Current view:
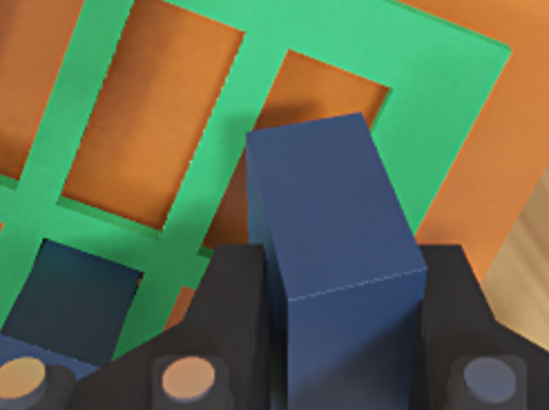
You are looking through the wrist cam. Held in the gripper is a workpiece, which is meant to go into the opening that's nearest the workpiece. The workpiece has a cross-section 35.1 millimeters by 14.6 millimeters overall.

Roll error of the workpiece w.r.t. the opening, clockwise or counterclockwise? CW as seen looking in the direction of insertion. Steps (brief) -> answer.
Across its leading end, its midline runs from (248, 229) to (355, 206)
Matched to the opening, that would run from (252, 213) to (350, 221)
So it's rolled about 23° counterclockwise
Answer: counterclockwise

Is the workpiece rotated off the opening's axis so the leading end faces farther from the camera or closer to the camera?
closer

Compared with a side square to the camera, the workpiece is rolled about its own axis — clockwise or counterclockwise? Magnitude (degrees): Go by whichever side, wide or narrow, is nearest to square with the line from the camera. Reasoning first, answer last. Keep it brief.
Across its leading end, its midline runs from (248, 229) to (355, 206)
Square to the camera, that would run from (249, 236) to (354, 199)
So it's rolled about 12° clockwise
Answer: clockwise, 12°

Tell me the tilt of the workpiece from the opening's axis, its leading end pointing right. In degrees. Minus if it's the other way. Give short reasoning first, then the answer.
Leading end at (302, 217)
20 mm back along its center line: (344, 358)
If it were straight, that would be at (293, 332)
The difference has a component of 54.0 px right
At about 8.94 px/mm, that's 54.0 / 8.94 = 6.0 mm
Its back end leans asin(6.0 / 20) = 17° that way, so its leading end points left
Answer: -17

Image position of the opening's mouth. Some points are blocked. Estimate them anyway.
(292, 174)

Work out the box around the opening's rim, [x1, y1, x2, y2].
[196, 48, 393, 289]

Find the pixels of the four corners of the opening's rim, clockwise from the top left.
(288, 48), (393, 88), (295, 289), (196, 254)

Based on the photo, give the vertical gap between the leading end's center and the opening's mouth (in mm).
8.4 mm

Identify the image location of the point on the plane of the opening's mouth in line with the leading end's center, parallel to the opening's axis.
(305, 180)
